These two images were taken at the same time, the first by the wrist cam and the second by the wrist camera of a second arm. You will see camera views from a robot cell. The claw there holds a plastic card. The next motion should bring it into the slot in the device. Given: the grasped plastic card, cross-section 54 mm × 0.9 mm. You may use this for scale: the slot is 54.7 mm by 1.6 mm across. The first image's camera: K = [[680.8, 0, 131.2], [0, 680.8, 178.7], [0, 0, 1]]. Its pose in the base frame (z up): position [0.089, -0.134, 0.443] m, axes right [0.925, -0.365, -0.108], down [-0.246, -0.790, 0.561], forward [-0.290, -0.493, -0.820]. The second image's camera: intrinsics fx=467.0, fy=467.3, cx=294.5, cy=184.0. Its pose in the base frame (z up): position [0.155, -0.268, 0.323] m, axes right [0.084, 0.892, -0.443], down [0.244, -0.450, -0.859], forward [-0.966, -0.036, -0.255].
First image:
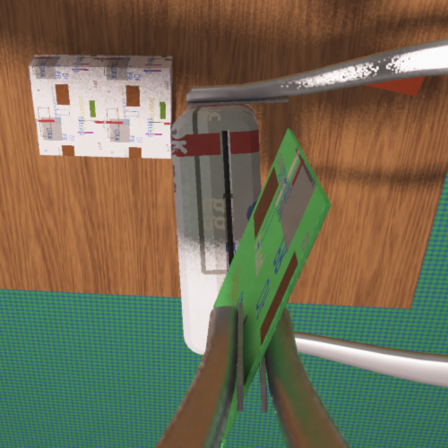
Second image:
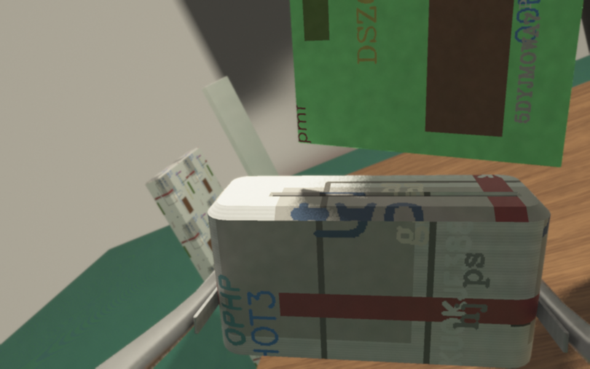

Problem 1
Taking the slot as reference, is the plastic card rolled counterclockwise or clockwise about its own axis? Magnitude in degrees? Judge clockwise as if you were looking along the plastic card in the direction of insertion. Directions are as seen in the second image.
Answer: 24.3° clockwise
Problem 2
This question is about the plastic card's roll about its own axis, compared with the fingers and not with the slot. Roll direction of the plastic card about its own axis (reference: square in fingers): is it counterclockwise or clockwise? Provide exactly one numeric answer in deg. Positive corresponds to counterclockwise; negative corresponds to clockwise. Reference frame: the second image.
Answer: -23.0
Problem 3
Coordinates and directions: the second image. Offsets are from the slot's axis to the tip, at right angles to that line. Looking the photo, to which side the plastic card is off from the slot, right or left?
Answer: Right
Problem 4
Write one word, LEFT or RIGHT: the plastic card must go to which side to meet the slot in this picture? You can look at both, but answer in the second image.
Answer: LEFT
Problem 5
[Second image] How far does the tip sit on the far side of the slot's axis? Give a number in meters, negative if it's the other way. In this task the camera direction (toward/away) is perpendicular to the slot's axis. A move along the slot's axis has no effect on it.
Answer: -0.0059
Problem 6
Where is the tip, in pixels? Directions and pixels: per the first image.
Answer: (250, 220)
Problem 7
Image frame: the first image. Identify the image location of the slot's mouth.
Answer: (229, 223)
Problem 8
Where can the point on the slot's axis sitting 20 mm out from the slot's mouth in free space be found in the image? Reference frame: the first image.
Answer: (227, 242)
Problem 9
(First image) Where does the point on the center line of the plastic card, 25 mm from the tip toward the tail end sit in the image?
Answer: (251, 247)
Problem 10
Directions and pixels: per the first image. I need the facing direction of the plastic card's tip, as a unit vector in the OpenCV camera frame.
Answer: [0.16, -0.20, 0.97]
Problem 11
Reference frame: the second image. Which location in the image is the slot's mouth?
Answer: (390, 194)
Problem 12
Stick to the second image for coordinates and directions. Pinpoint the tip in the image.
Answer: (411, 152)
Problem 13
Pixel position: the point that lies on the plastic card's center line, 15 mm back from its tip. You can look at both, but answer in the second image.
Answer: (412, 78)
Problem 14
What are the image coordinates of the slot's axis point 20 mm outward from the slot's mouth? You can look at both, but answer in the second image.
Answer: (391, 106)
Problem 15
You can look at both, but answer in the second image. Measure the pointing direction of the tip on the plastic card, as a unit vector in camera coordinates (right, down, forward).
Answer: [0.06, 0.94, 0.33]
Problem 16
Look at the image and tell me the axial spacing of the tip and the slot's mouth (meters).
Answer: 0.0114
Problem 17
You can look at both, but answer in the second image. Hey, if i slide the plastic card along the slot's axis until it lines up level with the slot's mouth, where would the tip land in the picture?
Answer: (409, 204)
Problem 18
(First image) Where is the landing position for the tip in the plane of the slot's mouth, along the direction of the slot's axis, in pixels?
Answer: (250, 210)
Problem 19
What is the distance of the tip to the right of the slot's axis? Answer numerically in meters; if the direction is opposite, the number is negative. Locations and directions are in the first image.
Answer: 0.0060
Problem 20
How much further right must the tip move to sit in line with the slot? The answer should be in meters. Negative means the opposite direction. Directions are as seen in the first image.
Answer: -0.0060
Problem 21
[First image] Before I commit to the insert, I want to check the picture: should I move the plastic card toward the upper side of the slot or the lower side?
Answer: Move it toward the lower side in the picture.
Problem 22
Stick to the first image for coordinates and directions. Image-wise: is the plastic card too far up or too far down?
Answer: Too far up
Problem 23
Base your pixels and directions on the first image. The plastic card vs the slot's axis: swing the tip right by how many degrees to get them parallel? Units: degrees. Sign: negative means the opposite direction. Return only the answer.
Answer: 0.0
